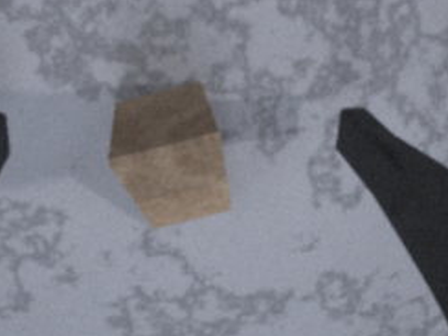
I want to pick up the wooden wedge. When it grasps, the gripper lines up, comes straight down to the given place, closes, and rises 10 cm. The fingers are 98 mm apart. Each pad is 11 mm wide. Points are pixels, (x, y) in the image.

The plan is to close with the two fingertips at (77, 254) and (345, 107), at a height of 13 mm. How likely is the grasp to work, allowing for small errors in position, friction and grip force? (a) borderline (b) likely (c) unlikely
b
